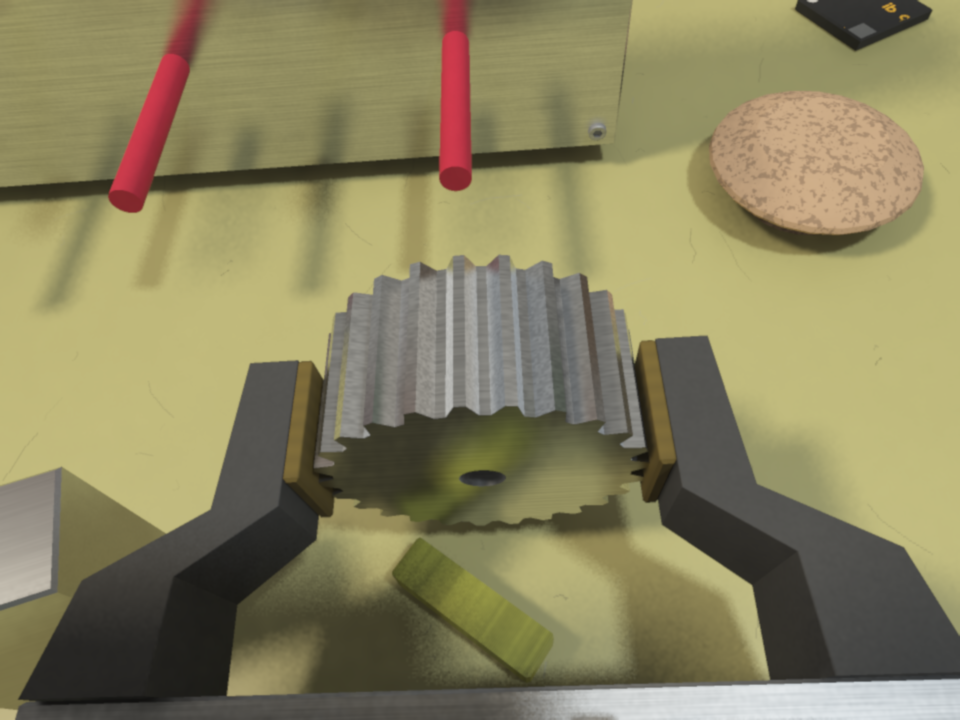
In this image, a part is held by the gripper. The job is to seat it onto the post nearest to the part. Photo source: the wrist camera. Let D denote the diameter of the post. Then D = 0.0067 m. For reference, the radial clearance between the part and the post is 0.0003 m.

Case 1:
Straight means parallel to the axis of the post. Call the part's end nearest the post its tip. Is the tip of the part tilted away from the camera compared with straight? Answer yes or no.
no
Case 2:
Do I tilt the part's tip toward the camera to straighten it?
No.
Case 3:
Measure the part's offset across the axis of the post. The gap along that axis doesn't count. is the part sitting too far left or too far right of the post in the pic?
too far right
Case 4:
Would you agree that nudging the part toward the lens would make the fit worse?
No
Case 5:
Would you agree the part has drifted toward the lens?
No
